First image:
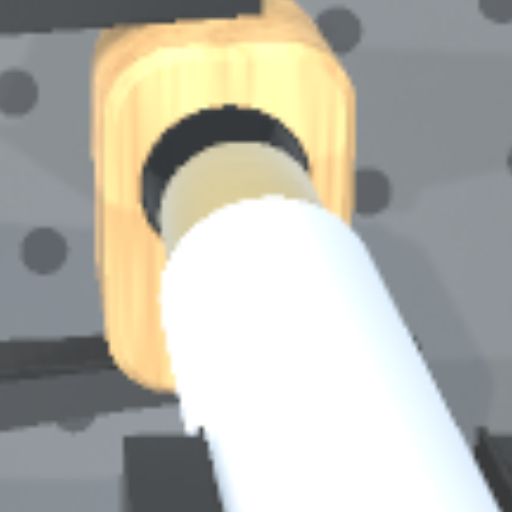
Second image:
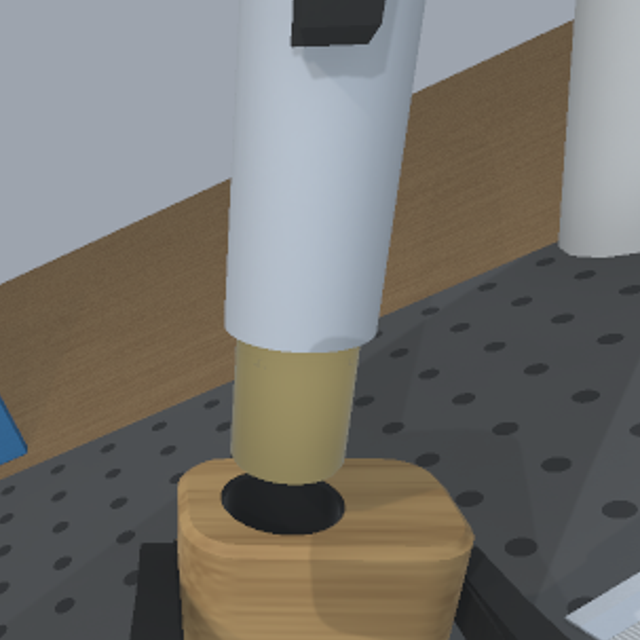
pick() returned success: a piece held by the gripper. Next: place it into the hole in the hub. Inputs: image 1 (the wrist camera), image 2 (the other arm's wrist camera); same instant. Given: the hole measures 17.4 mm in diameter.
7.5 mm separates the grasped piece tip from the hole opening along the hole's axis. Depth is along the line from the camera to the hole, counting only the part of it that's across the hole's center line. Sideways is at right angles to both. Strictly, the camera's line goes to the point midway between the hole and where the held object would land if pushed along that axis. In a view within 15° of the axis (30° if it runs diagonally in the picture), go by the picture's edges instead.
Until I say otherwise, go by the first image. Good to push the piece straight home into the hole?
Yes. It's lined up and straight, so slide it straight in.
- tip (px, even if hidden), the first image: (237, 211)
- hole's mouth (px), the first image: (224, 185)
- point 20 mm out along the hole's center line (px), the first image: (251, 259)
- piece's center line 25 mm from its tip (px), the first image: (273, 315)
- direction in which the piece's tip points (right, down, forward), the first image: [0.07, -0.39, 0.92]
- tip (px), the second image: (286, 456)
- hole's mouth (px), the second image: (281, 500)
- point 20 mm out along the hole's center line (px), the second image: (293, 381)
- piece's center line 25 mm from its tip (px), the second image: (301, 295)
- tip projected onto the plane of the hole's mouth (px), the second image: (282, 498)
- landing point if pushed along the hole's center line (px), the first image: (228, 185)

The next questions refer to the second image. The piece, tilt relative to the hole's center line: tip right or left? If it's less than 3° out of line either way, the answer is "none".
none
